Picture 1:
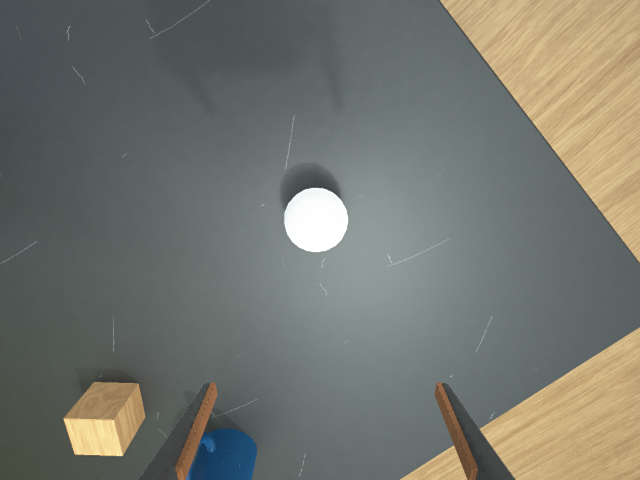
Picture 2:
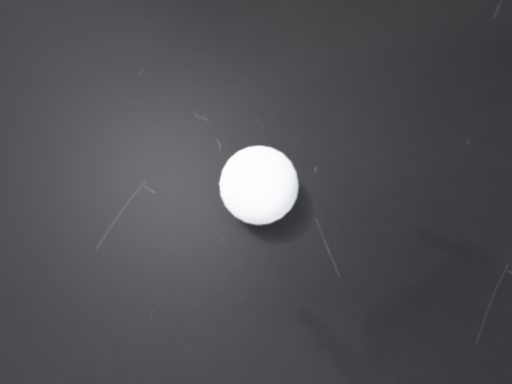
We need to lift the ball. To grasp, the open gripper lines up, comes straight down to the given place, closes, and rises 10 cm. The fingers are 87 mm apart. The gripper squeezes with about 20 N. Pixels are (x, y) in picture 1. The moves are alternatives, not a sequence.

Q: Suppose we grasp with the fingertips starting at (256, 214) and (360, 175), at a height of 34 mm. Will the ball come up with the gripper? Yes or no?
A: No

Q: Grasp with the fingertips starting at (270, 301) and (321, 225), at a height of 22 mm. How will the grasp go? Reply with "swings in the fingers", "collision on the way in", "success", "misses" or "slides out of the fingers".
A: collision on the way in

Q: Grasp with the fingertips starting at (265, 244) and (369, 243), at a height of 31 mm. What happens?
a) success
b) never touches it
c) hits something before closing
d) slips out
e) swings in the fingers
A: d

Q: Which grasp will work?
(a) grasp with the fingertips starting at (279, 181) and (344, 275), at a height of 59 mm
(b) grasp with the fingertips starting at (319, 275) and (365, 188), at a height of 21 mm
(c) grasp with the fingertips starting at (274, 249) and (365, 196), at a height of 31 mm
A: (c)

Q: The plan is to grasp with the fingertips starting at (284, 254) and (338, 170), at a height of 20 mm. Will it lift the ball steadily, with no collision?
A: Yes

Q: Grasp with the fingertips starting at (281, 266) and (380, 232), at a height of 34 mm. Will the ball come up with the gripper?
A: No.
